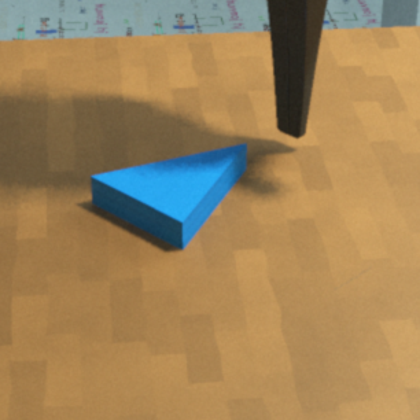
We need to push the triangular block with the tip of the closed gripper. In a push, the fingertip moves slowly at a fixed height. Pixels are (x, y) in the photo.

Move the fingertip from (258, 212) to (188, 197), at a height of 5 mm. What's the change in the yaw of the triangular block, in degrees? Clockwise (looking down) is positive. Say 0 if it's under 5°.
0
